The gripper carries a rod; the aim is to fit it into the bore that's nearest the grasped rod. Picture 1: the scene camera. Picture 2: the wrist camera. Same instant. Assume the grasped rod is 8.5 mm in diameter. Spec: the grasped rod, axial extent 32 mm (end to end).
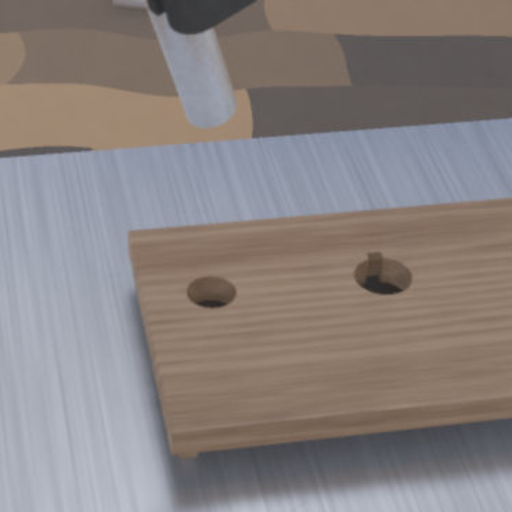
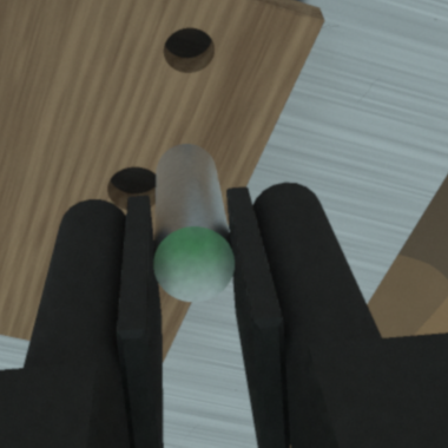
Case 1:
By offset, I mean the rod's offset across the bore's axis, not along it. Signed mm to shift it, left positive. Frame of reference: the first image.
-0.8 mm

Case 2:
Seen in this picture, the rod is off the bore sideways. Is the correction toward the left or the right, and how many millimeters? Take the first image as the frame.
Toward the right, 0.8 mm
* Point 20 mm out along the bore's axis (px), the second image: (195, 109)
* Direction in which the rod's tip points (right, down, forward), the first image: [0.26, 0.51, 0.82]
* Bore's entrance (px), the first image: (211, 292)

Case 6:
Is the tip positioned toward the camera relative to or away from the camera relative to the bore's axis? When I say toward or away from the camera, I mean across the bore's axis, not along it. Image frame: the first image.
Toward

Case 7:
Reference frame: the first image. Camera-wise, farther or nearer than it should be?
Nearer
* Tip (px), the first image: (211, 109)
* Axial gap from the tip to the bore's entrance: 40.1 mm
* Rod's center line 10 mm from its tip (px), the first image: (195, 60)

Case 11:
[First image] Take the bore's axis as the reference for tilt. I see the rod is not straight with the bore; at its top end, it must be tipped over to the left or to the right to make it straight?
It must be tipped to the right.

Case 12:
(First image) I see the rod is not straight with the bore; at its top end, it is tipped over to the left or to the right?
It is tipped to the left.
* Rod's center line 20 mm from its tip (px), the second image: (190, 222)
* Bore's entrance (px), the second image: (189, 50)
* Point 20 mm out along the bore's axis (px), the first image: (214, 202)
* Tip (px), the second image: (186, 172)

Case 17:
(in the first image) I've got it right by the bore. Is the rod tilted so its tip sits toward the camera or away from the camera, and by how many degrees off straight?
Tip away from the camera, 11°

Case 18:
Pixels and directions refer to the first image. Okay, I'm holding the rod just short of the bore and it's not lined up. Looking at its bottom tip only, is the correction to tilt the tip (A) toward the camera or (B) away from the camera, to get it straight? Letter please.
A
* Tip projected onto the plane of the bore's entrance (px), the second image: (176, 40)
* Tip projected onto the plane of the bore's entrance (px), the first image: (207, 302)
